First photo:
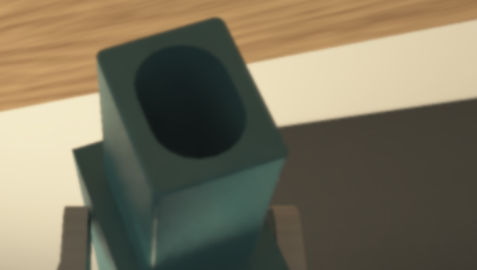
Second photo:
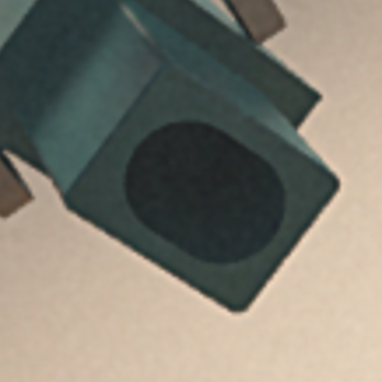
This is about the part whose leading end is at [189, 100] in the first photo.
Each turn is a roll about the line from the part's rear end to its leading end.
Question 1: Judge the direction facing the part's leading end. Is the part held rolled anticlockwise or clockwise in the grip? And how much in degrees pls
anticlockwise, 20°
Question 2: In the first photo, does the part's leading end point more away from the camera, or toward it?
toward
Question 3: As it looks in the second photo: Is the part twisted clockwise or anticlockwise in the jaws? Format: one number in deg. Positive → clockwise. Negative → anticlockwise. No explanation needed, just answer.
-20
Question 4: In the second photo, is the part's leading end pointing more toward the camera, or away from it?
toward
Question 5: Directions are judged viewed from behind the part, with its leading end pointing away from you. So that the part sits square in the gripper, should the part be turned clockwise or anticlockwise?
anticlockwise
